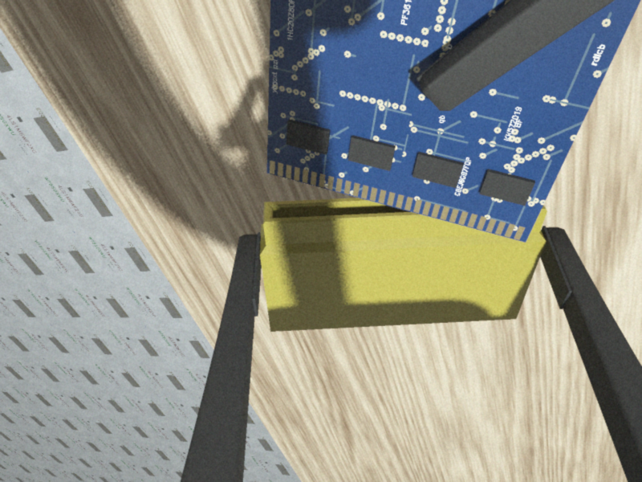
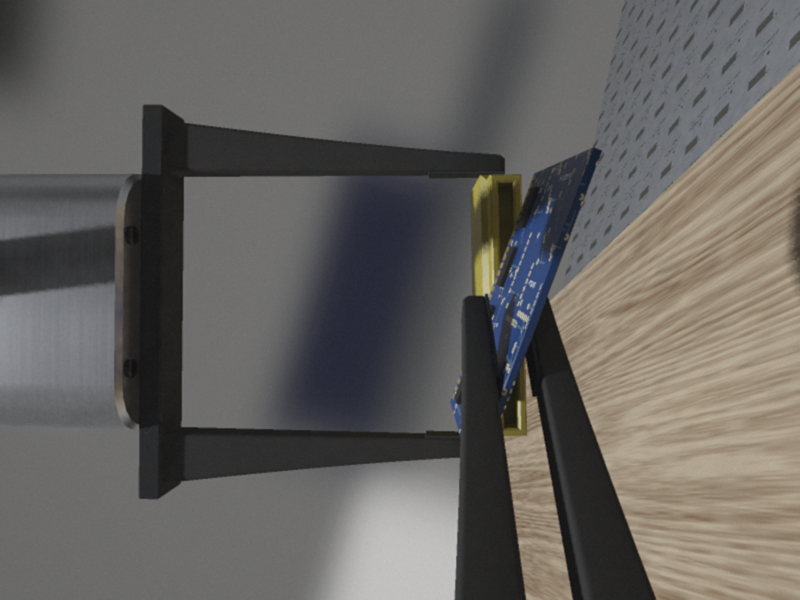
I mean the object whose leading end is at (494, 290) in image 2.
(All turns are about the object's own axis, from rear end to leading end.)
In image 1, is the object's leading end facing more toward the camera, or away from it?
Away

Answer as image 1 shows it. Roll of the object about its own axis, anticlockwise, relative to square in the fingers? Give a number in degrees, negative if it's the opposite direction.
-21

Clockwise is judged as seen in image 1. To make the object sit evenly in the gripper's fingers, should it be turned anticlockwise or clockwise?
Anticlockwise
